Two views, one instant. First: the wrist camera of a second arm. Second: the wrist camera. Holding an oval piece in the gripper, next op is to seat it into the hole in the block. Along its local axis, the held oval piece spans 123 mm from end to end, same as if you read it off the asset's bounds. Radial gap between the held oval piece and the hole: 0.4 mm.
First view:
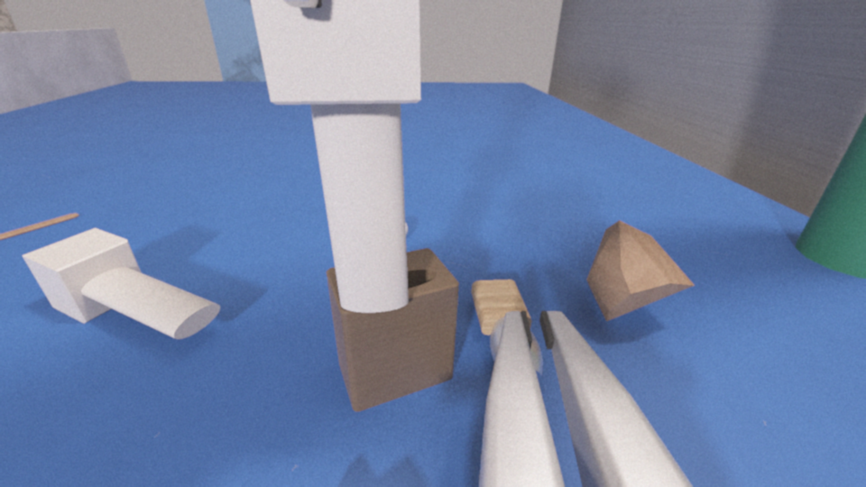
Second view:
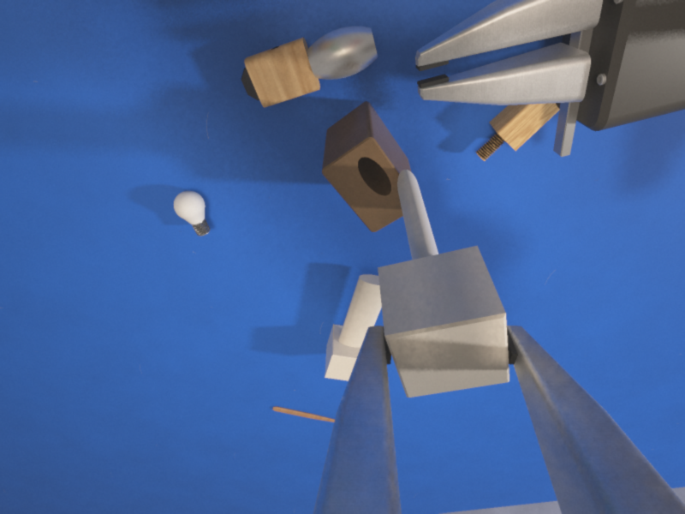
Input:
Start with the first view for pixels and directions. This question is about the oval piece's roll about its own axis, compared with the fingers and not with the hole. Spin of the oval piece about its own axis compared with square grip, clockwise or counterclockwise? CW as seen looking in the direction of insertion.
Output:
counterclockwise
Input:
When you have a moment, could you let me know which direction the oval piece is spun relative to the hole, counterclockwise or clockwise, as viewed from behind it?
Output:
Clockwise
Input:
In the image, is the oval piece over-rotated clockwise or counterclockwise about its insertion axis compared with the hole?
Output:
clockwise
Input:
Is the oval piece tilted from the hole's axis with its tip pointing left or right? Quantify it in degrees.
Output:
1° right
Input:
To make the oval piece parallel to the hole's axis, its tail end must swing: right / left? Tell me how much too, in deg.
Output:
1° right
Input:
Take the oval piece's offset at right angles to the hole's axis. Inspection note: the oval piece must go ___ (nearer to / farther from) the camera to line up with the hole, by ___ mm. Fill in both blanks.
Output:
Farther from, 16.7 mm
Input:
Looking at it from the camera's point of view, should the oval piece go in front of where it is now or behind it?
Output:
behind
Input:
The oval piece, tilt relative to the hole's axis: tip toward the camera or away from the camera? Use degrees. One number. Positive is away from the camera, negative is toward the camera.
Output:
0
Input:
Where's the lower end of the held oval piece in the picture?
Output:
(374, 302)
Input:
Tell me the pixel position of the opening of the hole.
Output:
(407, 279)
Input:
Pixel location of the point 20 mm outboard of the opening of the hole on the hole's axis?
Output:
(406, 242)
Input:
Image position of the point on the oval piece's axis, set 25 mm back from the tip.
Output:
(370, 253)
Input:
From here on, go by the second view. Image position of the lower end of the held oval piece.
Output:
(408, 190)
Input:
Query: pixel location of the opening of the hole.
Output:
(374, 176)
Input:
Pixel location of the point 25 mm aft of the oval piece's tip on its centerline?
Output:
(414, 213)
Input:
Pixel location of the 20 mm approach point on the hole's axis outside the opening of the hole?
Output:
(376, 193)
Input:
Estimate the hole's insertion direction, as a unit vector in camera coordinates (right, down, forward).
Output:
[0.01, -0.62, 0.78]
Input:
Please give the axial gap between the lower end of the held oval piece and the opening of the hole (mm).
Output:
0.6
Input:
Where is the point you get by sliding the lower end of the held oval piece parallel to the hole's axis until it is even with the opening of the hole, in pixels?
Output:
(408, 190)
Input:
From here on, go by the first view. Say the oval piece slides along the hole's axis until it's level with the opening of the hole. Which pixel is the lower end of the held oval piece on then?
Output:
(374, 303)
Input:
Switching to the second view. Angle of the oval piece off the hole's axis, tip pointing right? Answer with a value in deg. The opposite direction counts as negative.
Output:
0
